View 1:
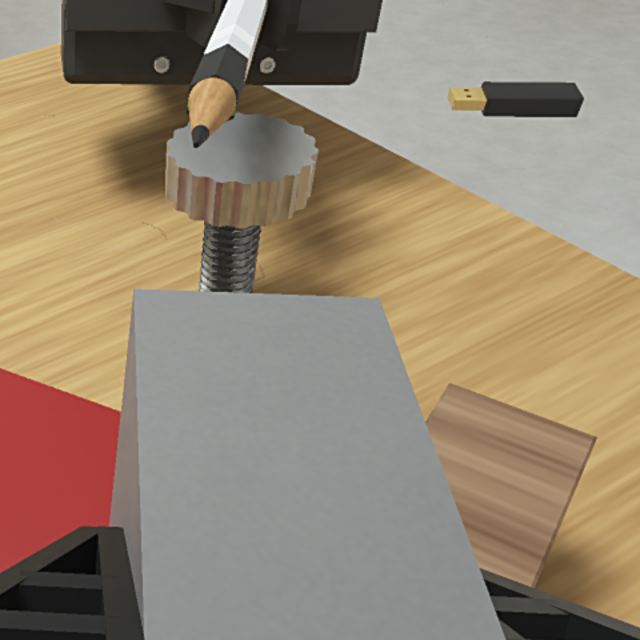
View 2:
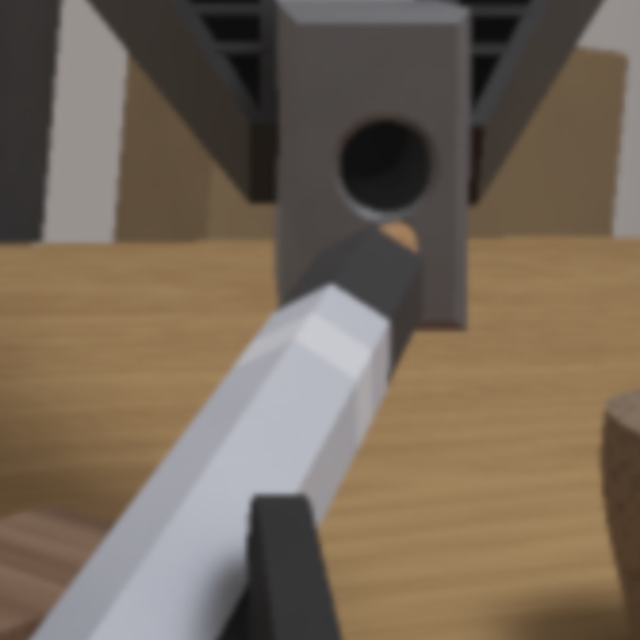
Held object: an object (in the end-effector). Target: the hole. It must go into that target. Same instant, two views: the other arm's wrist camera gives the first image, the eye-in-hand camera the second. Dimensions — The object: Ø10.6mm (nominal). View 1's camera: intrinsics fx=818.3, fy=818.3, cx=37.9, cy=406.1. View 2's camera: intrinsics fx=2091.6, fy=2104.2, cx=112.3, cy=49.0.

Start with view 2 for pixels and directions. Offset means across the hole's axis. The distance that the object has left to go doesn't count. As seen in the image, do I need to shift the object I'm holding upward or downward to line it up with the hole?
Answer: downward
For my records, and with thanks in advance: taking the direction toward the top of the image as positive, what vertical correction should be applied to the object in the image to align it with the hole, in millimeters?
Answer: -1.2 mm
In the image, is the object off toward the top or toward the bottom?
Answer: Top
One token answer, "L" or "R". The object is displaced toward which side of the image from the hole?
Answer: L
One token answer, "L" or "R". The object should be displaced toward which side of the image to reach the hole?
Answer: R
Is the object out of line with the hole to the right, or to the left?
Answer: left
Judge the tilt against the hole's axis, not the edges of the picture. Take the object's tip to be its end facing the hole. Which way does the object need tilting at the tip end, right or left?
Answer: Left
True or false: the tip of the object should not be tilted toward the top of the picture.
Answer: True
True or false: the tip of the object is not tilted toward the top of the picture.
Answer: False
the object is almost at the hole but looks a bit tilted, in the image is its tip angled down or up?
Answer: its tip is angled up.
